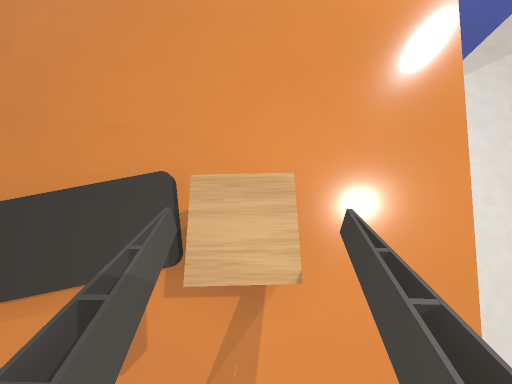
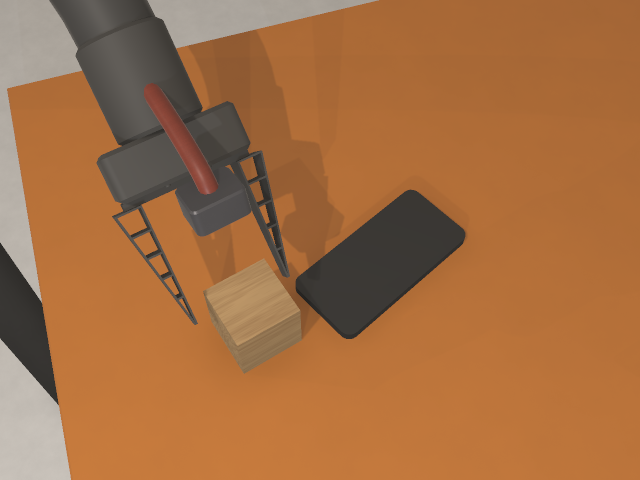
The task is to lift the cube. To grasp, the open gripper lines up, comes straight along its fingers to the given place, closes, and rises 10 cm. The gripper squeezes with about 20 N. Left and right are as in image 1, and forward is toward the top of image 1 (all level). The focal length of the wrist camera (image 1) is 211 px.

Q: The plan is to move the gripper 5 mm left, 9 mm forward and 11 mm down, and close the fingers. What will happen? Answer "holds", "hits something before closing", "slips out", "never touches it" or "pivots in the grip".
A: holds

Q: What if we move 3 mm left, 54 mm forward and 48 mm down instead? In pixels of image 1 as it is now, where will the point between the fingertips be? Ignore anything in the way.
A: (253, 158)

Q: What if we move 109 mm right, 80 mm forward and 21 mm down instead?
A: (420, 106)

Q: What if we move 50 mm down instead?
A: (258, 231)

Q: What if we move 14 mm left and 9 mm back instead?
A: (227, 240)
